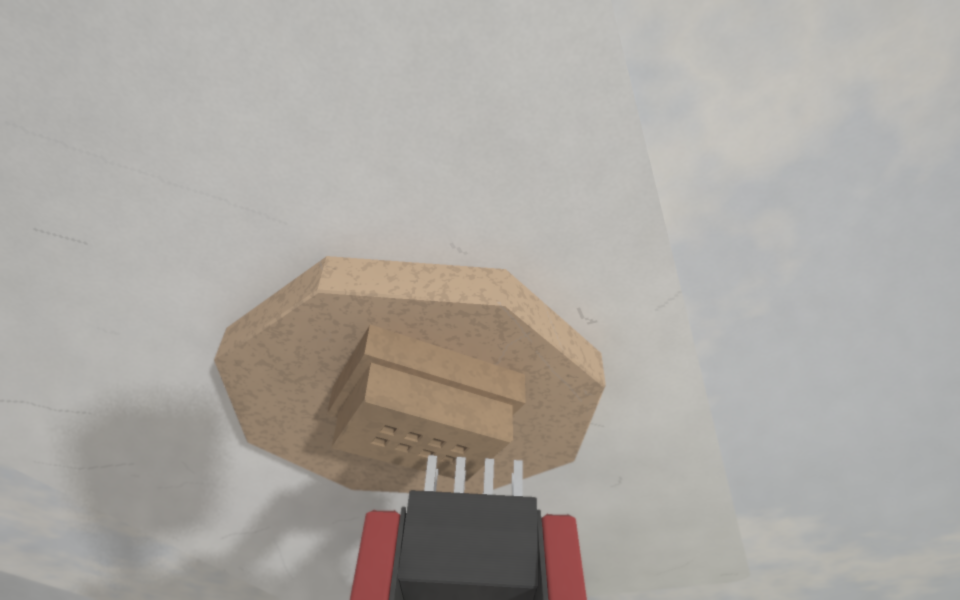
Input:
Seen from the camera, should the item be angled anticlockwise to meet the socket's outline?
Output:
No
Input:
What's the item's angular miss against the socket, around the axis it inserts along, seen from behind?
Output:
26 degrees counterclockwise
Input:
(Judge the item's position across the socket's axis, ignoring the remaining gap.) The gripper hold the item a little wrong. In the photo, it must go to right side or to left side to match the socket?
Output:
Left side
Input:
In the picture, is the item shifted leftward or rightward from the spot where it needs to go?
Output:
It's shifted rightward.
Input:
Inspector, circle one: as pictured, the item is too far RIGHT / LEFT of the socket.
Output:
Right
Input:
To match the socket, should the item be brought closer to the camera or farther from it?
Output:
Farther
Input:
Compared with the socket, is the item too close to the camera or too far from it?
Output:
Too close
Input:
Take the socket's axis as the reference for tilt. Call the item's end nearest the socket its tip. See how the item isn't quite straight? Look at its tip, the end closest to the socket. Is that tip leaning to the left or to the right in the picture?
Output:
Right
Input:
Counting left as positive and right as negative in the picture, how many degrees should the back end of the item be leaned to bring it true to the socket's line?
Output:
-2°
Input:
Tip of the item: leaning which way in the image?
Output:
Right
